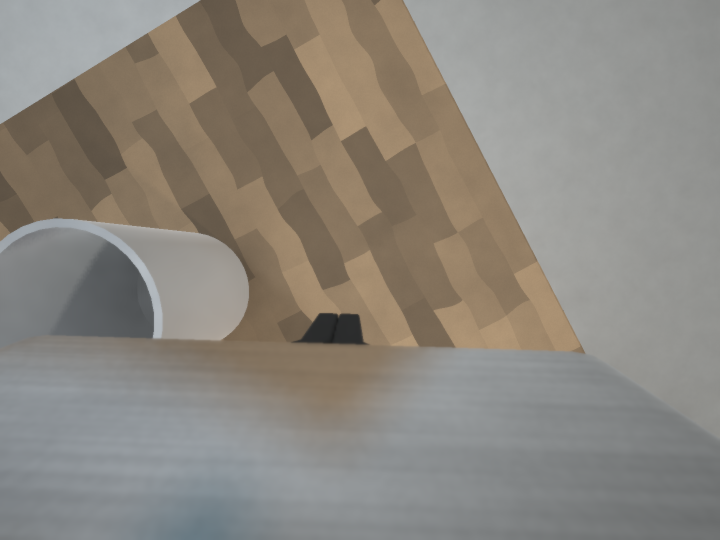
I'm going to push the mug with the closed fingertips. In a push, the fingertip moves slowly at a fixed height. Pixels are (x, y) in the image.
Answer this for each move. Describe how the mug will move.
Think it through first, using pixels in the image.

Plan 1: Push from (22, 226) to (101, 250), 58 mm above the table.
Center of mass: (149, 306)
Looking along the push, its line passes 29 mm left of the center of mass.
Pushing on the left turns it clockwise.
Answer: It slides, and turns clockwise by about 30° (seen from above).
